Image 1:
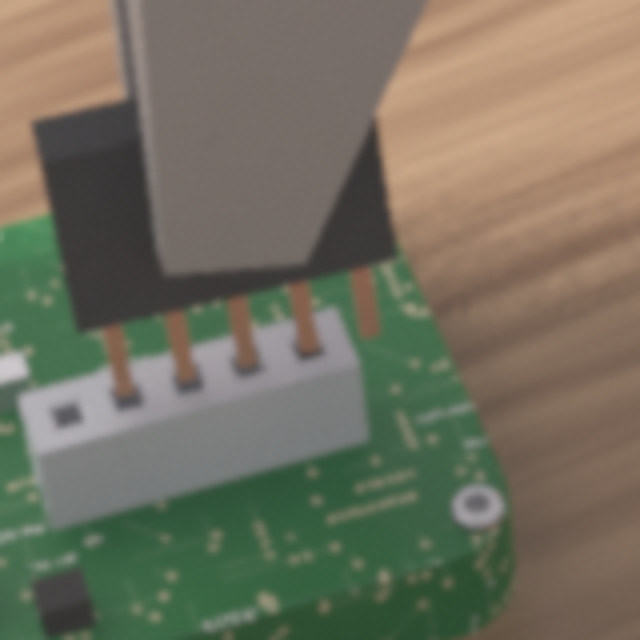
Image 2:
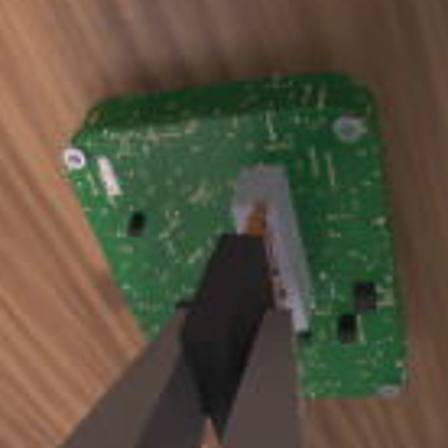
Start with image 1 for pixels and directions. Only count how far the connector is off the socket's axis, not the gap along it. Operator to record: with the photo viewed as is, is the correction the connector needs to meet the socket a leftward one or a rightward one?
Leftward

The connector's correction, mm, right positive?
-8 mm

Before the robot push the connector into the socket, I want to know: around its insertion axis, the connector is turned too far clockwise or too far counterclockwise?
Too far clockwise

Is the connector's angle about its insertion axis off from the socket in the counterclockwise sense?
No.

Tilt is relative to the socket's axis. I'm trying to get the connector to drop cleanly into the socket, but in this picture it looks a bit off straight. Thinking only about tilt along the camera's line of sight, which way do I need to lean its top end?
Toward the camera
